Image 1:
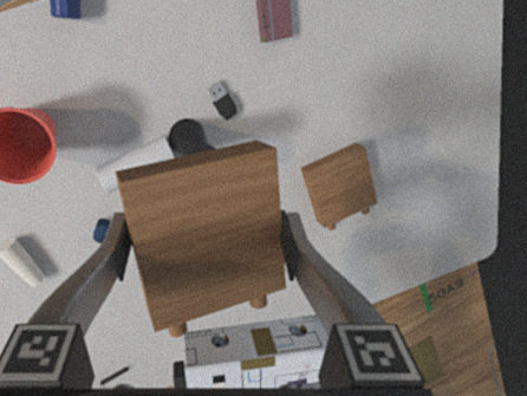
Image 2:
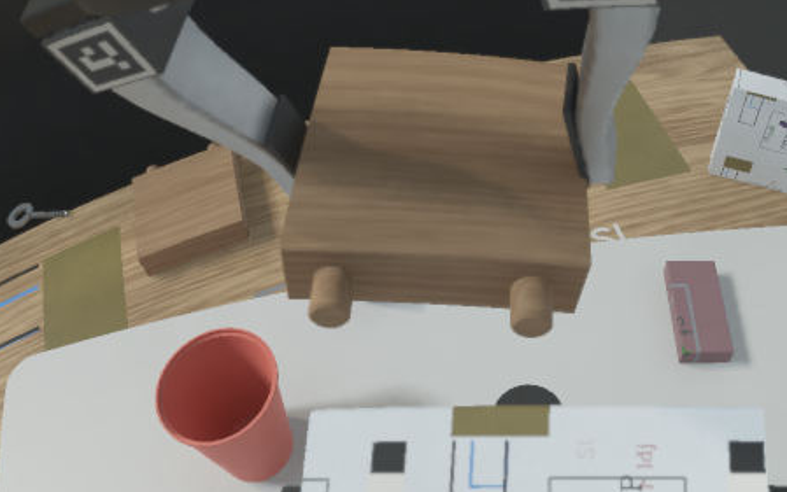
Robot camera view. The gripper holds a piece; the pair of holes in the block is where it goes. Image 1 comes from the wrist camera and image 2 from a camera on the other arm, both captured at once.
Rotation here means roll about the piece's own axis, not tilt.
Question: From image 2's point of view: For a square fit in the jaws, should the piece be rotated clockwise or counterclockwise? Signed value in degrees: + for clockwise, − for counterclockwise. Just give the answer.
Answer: -19

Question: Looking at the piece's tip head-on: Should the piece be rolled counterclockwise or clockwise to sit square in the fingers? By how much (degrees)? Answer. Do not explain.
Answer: counterclockwise, 19°

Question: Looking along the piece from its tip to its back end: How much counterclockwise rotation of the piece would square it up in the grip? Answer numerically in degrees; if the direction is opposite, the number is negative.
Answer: 19
